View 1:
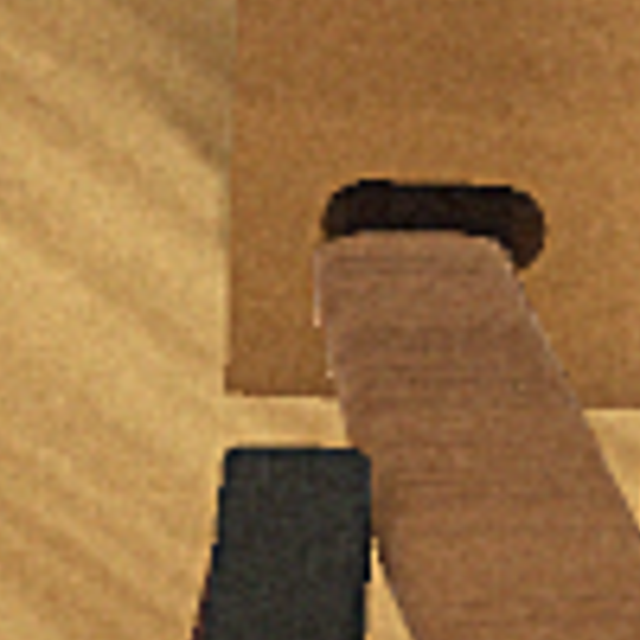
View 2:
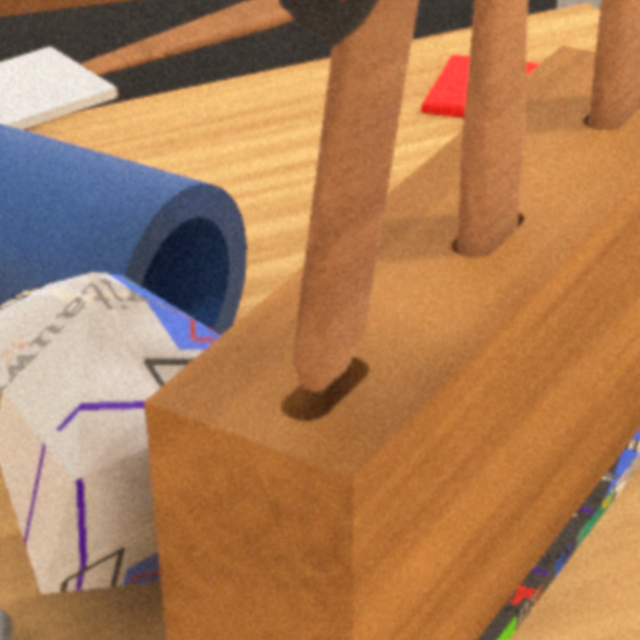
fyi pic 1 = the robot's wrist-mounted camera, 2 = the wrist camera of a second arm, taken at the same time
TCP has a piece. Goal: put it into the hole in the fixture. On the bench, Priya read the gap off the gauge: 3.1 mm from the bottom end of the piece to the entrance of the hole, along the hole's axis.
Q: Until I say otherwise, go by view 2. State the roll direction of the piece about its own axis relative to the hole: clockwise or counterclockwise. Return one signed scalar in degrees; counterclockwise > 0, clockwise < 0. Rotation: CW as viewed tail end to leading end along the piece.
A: 2
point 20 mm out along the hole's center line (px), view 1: [436, 292]
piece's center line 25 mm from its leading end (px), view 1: [449, 381]
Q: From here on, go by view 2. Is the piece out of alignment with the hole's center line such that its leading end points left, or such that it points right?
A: left
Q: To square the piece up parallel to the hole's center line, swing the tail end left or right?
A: left
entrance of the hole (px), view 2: [325, 387]
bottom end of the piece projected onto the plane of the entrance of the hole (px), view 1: [402, 243]
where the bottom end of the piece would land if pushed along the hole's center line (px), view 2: [324, 398]
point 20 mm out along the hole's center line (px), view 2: [323, 235]
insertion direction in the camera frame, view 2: [0.05, 0.79, 0.61]
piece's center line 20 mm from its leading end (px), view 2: [347, 217]
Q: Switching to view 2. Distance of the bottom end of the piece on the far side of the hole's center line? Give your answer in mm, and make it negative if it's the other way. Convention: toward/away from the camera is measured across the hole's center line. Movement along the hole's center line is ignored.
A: -2
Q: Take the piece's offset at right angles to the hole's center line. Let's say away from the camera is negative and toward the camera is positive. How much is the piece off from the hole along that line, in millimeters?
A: +2 mm
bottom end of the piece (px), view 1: [402, 252]
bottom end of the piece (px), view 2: [324, 376]
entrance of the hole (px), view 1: [433, 228]
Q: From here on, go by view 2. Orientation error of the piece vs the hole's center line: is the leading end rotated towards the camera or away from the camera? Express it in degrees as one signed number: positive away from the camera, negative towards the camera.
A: -3
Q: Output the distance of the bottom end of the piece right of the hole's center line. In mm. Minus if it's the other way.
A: 0
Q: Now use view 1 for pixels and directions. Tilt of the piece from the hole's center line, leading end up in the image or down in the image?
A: up
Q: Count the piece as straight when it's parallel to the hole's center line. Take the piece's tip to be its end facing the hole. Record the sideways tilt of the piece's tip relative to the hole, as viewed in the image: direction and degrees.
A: Left, 6°
